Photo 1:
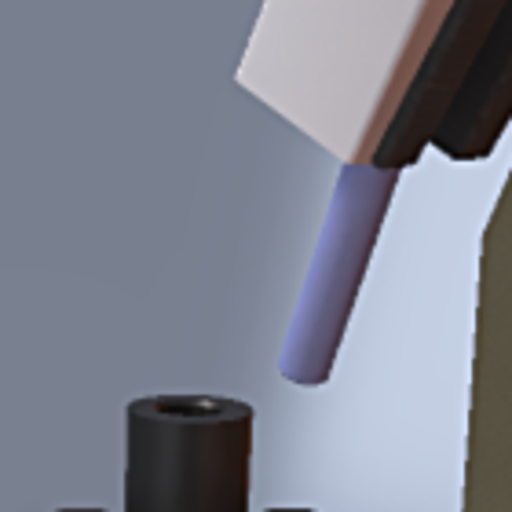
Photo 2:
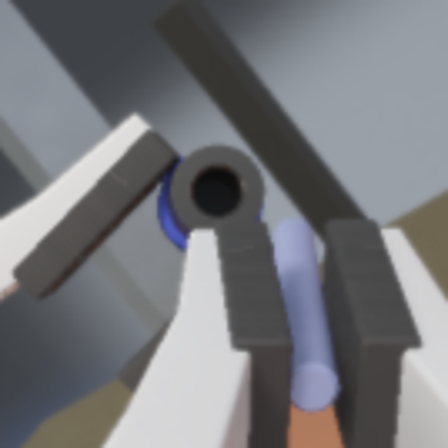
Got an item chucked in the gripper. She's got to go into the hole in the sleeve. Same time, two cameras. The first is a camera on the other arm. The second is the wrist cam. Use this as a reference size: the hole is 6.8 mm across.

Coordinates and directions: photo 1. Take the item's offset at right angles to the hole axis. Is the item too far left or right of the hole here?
right

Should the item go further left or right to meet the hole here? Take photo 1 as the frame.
left

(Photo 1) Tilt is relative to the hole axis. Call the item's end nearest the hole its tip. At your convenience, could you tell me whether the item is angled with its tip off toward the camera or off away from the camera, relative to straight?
Away

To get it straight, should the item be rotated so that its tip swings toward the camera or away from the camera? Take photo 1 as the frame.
Toward the camera

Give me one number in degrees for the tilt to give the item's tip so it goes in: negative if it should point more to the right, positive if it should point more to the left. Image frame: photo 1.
-13°

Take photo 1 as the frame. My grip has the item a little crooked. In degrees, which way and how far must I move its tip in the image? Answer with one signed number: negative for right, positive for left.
-13°

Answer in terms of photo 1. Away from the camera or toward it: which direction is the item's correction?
Toward the camera.

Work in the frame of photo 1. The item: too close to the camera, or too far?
Too far
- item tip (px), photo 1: (301, 374)
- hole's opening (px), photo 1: (189, 407)
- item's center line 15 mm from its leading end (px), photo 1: (345, 244)
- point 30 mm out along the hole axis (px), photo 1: (201, 109)
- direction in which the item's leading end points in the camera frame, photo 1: [-0.19, 0.79, 0.58]
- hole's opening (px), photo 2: (218, 191)
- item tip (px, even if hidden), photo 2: (293, 236)
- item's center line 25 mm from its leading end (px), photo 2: (300, 293)
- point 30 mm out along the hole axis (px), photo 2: (233, 167)
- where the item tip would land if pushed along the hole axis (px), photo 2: (290, 238)
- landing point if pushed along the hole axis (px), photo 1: (300, 403)

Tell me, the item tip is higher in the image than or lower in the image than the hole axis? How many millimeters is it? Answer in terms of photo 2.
7 mm lower
